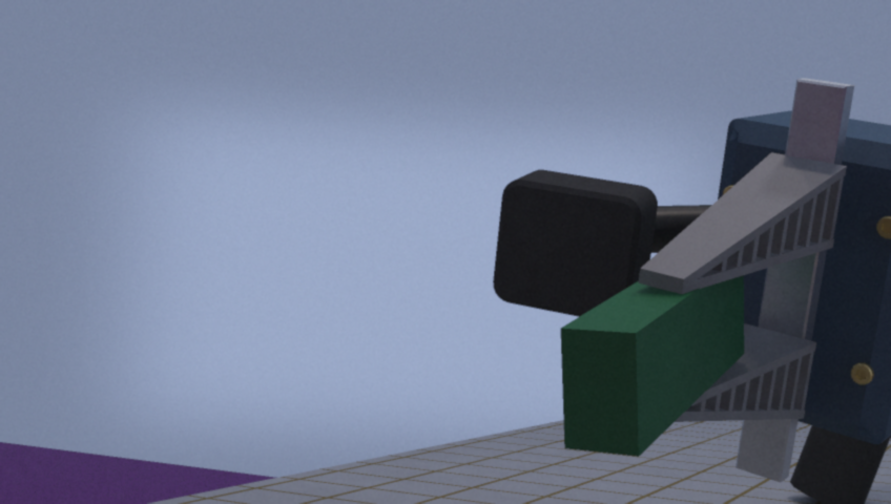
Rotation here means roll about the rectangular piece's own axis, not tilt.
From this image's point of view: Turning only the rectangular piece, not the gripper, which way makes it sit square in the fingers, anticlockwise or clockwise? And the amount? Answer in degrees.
9° clockwise
